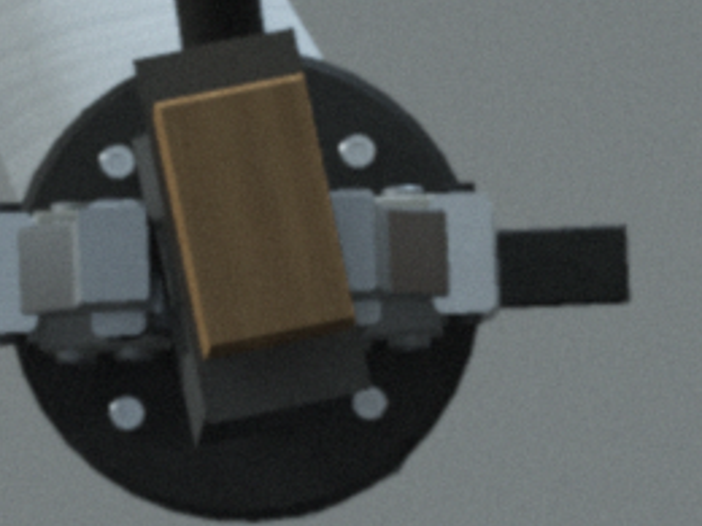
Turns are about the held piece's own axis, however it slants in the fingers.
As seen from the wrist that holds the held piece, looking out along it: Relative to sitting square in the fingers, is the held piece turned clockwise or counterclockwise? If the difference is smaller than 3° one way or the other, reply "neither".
Clockwise
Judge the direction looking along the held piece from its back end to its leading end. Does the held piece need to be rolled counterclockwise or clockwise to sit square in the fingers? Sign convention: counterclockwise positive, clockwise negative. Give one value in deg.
10
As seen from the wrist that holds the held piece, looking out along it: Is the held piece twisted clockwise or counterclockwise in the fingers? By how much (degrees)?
Clockwise, 10°
